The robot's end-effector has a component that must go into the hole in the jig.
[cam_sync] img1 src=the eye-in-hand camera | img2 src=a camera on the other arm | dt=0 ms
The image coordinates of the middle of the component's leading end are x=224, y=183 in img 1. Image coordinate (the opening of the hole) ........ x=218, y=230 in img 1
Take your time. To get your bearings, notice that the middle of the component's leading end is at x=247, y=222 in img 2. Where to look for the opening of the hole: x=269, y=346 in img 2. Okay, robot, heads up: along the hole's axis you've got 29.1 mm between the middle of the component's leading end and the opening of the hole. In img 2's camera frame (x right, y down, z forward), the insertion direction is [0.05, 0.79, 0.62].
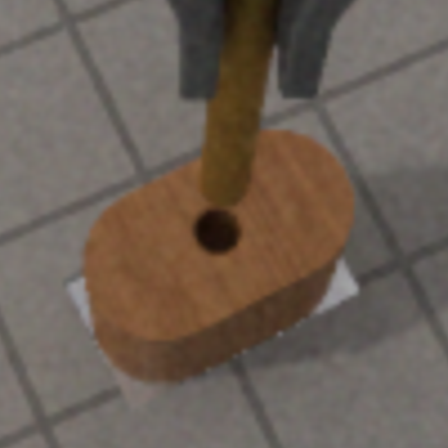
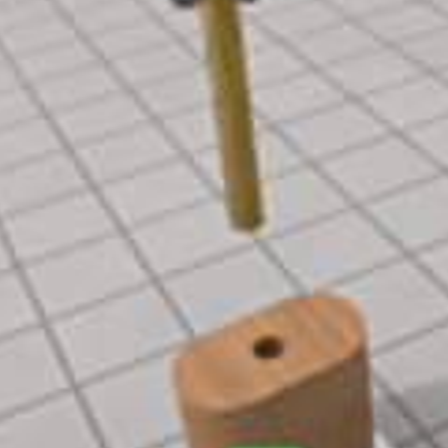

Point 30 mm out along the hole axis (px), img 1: x=225, y=158
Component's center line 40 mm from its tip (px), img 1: x=245, y=31
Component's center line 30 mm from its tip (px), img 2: x=224, y=45
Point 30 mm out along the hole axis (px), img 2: x=248, y=207
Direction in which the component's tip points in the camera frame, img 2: [0.04, 0.82, 0.57]
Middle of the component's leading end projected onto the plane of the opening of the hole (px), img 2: x=268, y=356
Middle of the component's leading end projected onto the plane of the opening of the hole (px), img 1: x=216, y=250

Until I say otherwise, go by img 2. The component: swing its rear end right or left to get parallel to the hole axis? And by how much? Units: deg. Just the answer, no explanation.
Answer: Left, 1 deg

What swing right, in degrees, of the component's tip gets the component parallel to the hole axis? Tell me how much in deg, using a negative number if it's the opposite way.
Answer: +1

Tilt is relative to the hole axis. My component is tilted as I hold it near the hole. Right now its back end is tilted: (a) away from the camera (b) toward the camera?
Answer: a

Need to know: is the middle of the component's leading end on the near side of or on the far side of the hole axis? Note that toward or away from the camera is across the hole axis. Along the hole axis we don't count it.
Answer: Near side

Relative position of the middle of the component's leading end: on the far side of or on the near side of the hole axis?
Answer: Near side

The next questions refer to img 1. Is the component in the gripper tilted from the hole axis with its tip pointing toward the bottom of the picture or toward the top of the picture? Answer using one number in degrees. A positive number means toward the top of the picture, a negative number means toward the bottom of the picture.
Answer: -3

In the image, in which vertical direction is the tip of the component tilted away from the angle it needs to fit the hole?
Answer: Down
